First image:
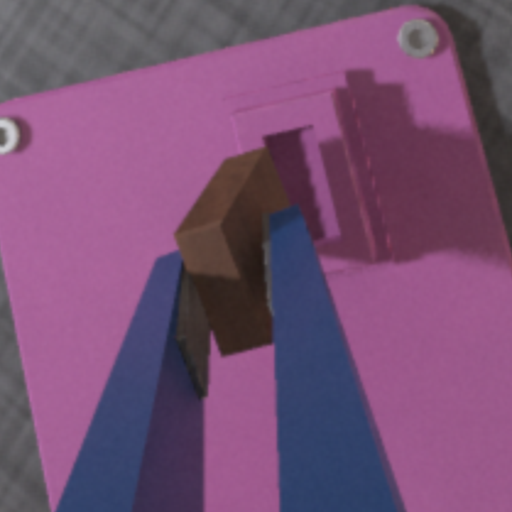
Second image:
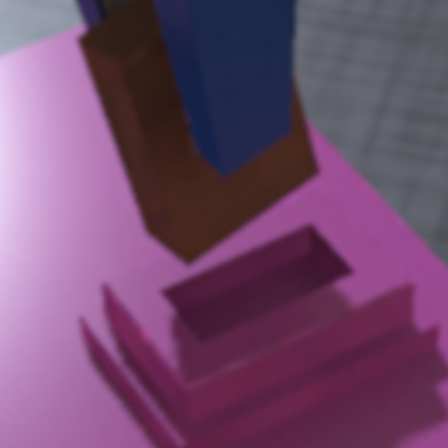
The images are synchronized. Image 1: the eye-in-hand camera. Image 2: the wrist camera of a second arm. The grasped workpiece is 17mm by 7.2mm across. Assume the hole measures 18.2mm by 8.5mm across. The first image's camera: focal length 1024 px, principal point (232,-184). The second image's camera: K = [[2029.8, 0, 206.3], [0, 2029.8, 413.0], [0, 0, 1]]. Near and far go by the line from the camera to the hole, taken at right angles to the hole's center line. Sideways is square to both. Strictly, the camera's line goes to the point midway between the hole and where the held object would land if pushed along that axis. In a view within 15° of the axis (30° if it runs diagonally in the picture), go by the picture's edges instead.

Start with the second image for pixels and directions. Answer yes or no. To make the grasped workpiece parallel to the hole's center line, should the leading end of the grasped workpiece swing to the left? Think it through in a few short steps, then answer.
Leading end at (234,206)
10 mm back along its center line: (211,132)
If it were straight, that would be at (232,132)
The difference has a component of 20.8 px to the left
At about 10.36 px/mm, that's 20.8 / 10.36 = 2.0 mm
Its tail end leans asin(2.0 / 10) = 12° that way, so its leading end points to the right
=> yes

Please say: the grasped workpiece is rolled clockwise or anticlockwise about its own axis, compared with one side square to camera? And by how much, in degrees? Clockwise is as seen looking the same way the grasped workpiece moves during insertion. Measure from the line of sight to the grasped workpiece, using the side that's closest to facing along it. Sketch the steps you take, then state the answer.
Across its leading end, its midline runs from (171,250) to (296,163)
Square to the camera, that would run from (158,230) to (311,182)
So it's rolled about 26° anticlockwise
=> anticlockwise, 26°

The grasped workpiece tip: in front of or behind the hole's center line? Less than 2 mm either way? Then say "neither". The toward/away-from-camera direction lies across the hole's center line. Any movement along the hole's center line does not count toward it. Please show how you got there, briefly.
The second image: leading end at (234,206), hole at (257,281)
The first image: leading end at (266,203), hole at (301,188)
Let g be the gap along the axis, d the offset away from the second image's camera, and s the offset to the right in the second image
s ≈ -2.1 mm
In the second image it looks 7.5 mm out along the axis: 0.69 g + 0.72 d + 0.01 s = 7.5
In the first image it looks -3.7 mm across the axis (right is positive): -0.98 d - 0.19 s = -3.7
Solving: g = 6.5 mm, d = 4.2 mm
=> behind

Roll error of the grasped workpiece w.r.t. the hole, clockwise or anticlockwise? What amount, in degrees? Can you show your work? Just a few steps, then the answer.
Across its leading end, its midline runs from (171,250) to (296,163)
Matched to the hole, that would run from (167,246) to (301,167)
So it's rolled about 6° anticlockwise
=> anticlockwise, 6°

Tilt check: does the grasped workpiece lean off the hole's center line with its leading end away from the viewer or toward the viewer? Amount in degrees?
toward, 2°

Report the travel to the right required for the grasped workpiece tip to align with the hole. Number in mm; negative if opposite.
+2.1

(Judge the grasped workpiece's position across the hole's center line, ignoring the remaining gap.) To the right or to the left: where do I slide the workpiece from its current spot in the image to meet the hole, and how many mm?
To the right, 2.1 mm
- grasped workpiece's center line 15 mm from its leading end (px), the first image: (242,250)
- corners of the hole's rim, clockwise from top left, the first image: (261,136), (313,124), (342,242), (289,252)
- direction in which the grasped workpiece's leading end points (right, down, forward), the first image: [0.26, -0.07, 0.96]
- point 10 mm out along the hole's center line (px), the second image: (256,210)
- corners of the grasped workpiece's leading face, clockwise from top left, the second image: (153,236), (277,150), (315,177), (190,265)
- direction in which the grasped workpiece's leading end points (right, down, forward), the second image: [0.23, 0.64, 0.73]
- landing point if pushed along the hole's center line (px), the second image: (236,252)
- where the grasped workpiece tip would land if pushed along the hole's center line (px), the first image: (273,192)

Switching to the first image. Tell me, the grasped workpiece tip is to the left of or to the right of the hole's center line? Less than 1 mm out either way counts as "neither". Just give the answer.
left

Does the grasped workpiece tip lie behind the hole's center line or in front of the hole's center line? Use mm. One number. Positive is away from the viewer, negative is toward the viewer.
+3.0
